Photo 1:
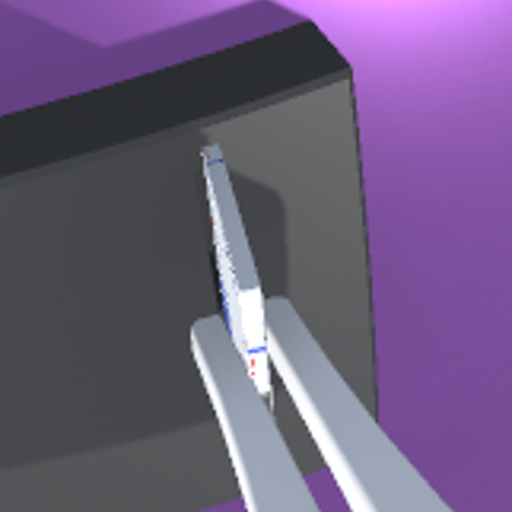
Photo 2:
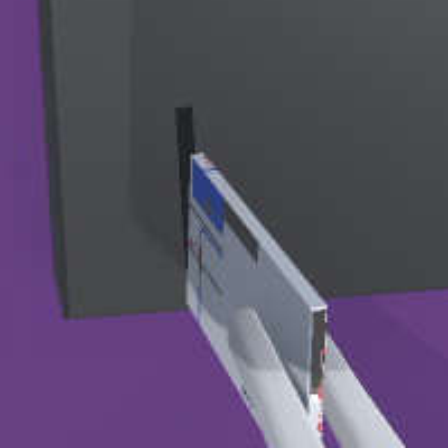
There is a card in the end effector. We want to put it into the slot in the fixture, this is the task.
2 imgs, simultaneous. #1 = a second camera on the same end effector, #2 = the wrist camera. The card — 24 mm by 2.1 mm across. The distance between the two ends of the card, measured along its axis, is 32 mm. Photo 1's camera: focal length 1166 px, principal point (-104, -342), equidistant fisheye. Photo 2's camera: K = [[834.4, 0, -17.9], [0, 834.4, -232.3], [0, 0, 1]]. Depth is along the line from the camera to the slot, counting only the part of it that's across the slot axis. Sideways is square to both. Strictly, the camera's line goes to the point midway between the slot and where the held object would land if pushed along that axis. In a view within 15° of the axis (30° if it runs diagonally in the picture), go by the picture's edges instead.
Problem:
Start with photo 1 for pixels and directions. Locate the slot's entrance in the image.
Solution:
(217, 242)
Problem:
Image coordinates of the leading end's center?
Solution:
(221, 227)
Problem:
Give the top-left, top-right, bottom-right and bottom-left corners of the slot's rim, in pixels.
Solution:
(194, 173), (215, 166), (238, 304), (218, 311)
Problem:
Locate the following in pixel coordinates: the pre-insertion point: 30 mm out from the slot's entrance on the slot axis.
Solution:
(294, 397)
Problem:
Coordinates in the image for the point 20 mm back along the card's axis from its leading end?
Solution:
(244, 317)
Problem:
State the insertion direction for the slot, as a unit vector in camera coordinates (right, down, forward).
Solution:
[-0.06, -0.15, 0.99]
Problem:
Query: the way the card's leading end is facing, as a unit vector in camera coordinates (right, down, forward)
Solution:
[0.12, -0.05, 0.99]
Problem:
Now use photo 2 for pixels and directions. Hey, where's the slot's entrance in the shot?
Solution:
(188, 186)
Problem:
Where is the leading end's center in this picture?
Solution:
(194, 227)
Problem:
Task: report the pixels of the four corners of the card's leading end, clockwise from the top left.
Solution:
(190, 153), (203, 152), (198, 300), (186, 301)
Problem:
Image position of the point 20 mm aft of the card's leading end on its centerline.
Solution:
(262, 326)
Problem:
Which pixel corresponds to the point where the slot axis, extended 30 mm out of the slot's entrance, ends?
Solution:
(258, 303)
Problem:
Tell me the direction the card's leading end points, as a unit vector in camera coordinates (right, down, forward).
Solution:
[-0.19, -0.10, 0.98]
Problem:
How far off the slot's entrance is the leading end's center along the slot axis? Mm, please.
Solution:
2.9 mm
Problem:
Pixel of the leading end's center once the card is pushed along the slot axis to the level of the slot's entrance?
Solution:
(189, 218)
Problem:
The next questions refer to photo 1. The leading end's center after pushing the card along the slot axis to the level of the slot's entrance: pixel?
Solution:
(214, 214)
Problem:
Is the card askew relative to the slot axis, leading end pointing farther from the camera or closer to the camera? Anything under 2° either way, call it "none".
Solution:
farther
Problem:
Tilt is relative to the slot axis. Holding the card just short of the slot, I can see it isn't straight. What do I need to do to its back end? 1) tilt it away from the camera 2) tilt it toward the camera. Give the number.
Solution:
1
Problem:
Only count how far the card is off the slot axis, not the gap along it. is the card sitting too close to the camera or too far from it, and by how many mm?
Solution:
too close to the camera, 4.6 mm
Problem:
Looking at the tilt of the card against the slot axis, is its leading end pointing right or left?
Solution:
right
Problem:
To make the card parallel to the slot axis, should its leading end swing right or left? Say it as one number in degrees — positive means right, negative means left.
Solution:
-6
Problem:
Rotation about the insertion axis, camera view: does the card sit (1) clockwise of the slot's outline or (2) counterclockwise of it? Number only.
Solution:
1
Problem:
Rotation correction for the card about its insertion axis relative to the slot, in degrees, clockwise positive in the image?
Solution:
-2
